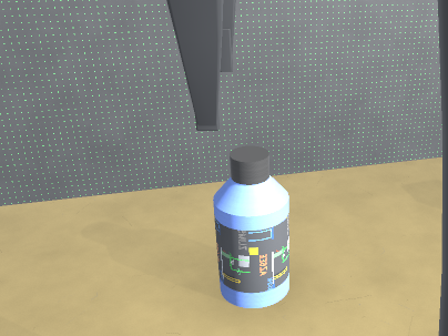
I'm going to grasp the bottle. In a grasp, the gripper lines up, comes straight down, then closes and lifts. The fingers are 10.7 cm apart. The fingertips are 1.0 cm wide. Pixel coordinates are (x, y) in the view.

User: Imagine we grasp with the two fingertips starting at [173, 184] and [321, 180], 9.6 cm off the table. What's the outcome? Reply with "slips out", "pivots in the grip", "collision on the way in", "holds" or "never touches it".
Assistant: holds
